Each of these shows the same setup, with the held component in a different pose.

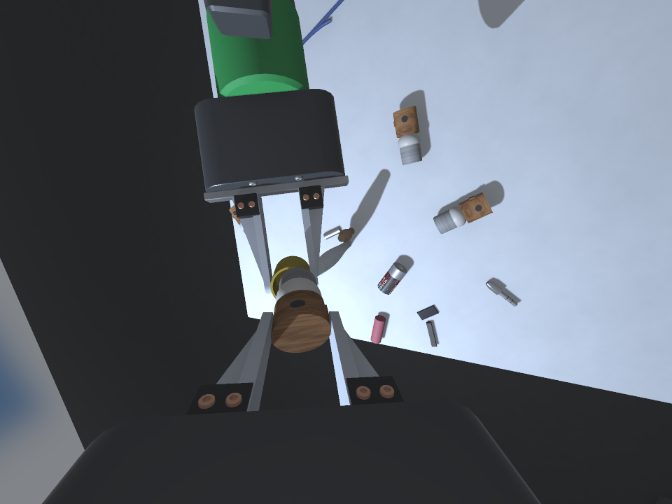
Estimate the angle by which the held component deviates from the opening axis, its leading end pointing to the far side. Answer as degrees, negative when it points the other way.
0

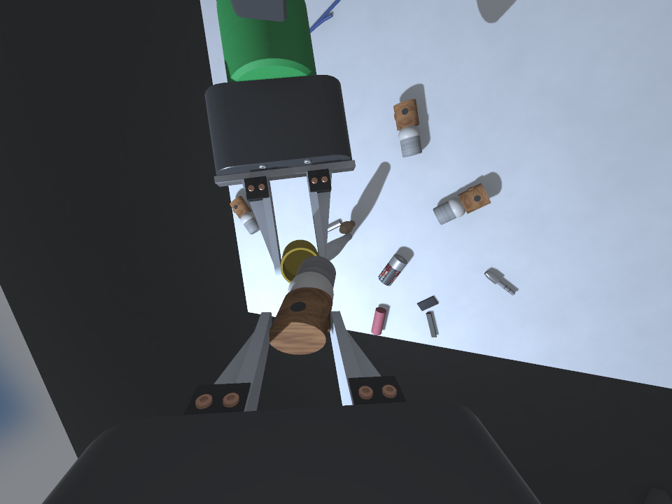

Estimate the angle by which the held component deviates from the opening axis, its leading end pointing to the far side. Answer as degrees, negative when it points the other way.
-10

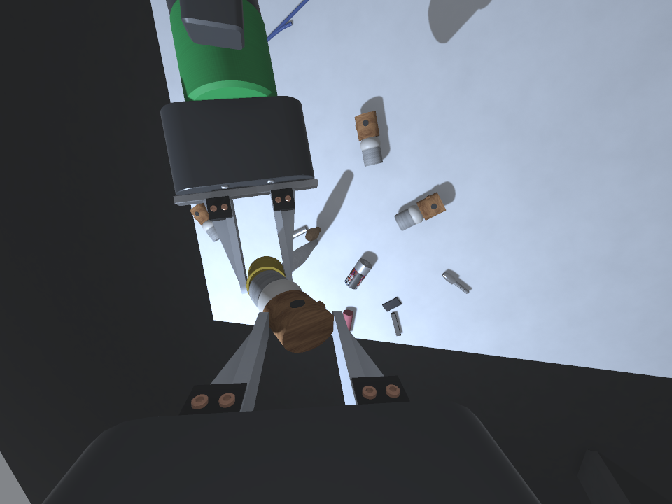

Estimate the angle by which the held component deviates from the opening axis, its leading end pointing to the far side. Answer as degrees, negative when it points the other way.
0

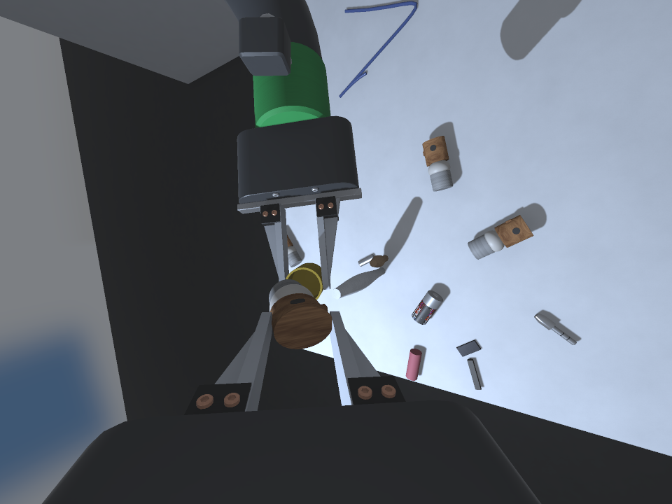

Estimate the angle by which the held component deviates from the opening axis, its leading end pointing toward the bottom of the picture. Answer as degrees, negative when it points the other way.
1

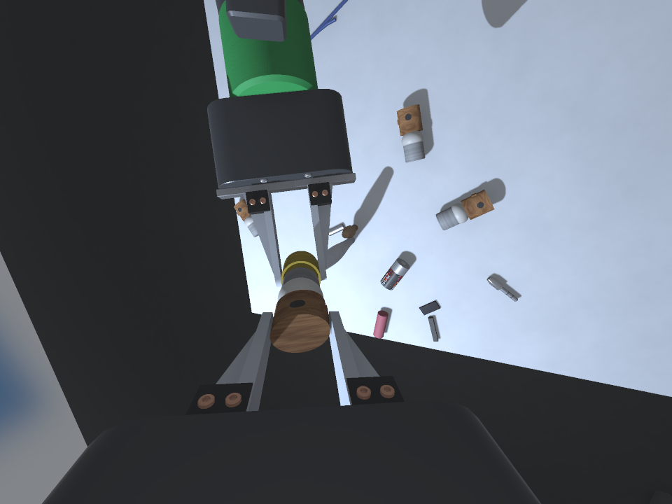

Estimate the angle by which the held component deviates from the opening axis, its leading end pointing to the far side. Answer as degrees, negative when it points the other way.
0

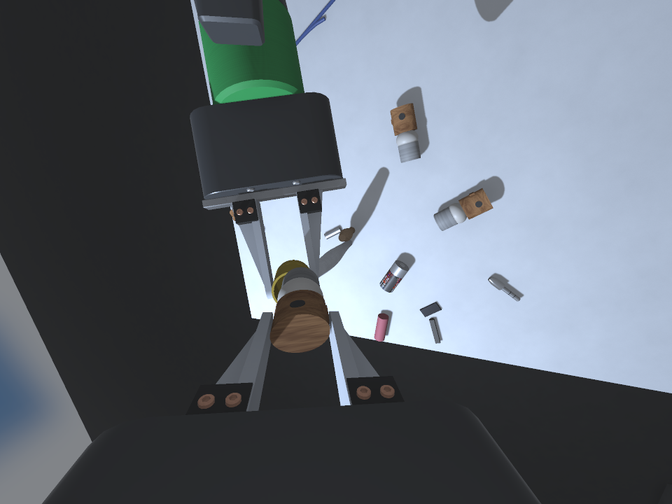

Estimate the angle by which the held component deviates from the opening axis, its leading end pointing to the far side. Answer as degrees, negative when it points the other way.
0

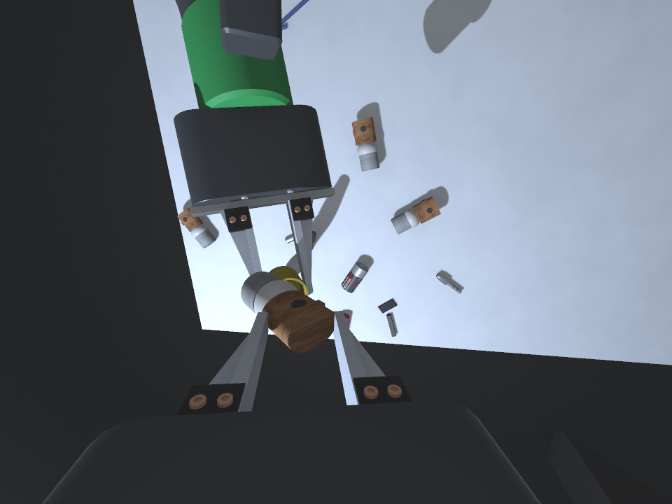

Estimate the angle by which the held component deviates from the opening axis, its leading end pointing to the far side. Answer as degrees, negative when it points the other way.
-5
